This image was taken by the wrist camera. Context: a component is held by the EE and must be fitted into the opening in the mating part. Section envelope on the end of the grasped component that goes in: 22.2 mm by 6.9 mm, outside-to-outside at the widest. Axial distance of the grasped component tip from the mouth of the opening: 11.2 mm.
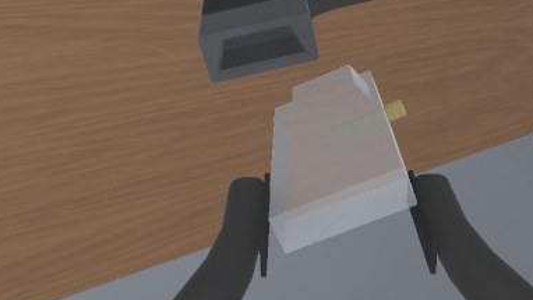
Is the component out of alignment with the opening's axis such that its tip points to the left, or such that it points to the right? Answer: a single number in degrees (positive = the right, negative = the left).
2

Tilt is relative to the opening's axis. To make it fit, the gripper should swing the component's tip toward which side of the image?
Left

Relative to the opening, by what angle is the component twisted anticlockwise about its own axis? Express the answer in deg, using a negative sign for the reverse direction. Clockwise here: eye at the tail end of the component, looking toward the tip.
11

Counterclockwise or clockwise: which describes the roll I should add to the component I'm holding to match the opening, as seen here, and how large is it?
Clockwise, 11°.

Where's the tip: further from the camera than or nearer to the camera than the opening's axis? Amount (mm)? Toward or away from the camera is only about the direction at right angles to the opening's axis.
9 mm further

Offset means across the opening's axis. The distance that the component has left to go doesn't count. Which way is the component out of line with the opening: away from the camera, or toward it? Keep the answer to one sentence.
It is out of line away from the camera.

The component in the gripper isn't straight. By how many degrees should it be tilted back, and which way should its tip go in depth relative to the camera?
10°, tip toward the camera

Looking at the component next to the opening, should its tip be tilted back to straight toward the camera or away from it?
Its tip should be tilted back toward the camera.

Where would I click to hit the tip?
(325, 86)

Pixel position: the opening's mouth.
(259, 48)

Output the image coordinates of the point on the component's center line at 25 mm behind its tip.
(329, 118)

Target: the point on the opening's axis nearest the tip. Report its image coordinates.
(259, 66)

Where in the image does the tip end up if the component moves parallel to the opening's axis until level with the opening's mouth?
(321, 67)

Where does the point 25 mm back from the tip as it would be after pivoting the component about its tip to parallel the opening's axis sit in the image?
(334, 134)
